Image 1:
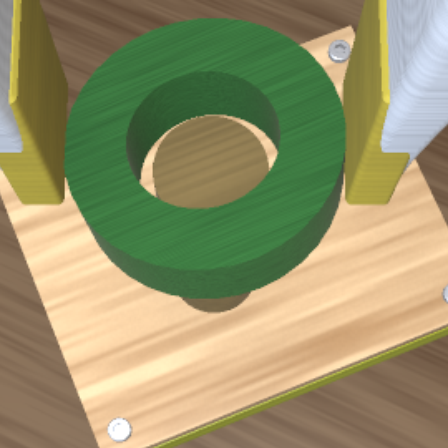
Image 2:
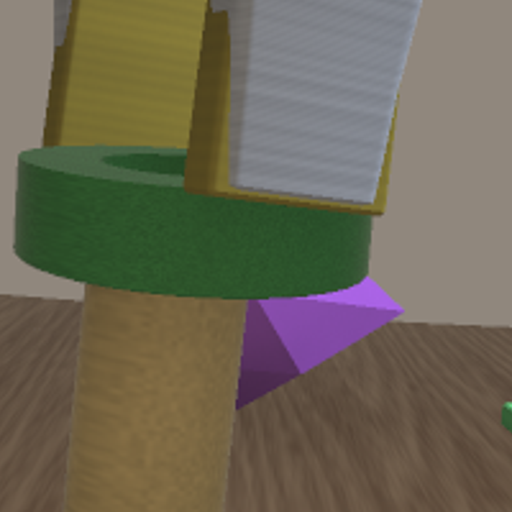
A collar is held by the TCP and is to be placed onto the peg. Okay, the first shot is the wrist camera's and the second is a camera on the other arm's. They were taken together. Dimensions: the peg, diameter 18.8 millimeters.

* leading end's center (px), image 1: (210, 177)
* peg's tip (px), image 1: (210, 170)
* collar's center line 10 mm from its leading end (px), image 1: (203, 141)
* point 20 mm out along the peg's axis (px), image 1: (208, 106)
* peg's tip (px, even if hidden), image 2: (167, 283)
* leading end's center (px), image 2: (190, 259)
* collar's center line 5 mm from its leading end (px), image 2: (193, 216)
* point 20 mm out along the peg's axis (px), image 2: (188, 111)
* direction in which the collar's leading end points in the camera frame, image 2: [-0.08, 0.99, 0.09]
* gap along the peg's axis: 3.0 mm
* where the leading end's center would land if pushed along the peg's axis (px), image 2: (187, 285)
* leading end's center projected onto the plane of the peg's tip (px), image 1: (211, 185)

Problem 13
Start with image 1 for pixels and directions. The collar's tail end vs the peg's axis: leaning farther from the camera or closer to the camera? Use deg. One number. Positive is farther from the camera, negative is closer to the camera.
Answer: 6

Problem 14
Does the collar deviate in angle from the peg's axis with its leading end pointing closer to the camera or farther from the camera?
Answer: closer

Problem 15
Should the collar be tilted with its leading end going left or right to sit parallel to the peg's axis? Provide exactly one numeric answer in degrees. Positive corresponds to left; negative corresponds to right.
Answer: 6

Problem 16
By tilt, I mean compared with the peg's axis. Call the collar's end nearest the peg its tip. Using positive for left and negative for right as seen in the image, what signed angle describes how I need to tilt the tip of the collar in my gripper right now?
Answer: 6°

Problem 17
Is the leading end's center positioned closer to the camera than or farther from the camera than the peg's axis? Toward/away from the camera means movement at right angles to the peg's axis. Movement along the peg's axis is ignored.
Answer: closer
